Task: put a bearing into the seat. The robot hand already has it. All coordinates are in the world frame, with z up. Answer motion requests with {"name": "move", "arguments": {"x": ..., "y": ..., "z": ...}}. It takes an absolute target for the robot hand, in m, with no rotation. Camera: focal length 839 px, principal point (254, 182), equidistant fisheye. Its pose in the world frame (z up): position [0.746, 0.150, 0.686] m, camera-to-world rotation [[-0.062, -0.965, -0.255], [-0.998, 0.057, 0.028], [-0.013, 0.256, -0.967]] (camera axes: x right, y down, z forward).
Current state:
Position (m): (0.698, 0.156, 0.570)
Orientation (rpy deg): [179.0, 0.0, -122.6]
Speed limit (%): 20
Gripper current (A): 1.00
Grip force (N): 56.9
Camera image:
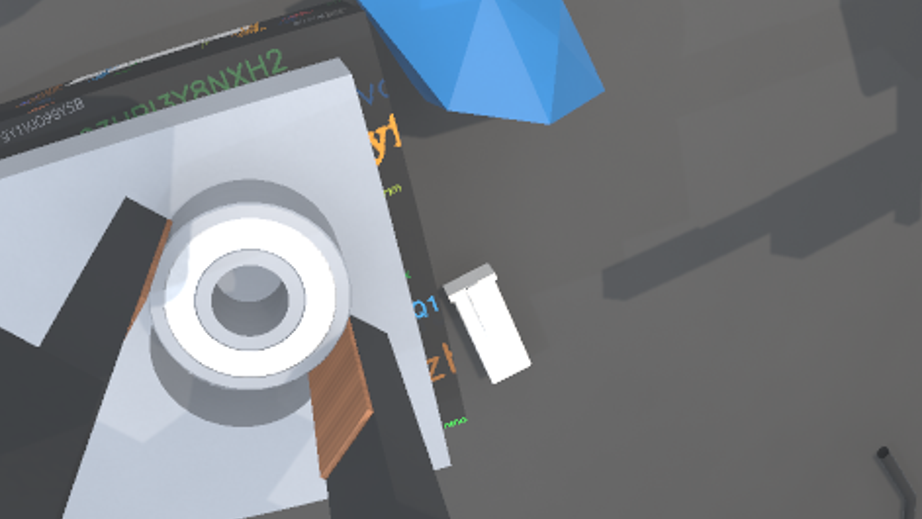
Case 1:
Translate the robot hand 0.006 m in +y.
{"name": "move", "arguments": {"x": 0.698, "y": 0.162, "z": 0.570}}
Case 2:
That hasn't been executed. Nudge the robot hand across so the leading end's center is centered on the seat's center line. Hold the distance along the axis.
{"name": "move", "arguments": {"x": 0.684, "y": 0.158, "z": 0.570}}
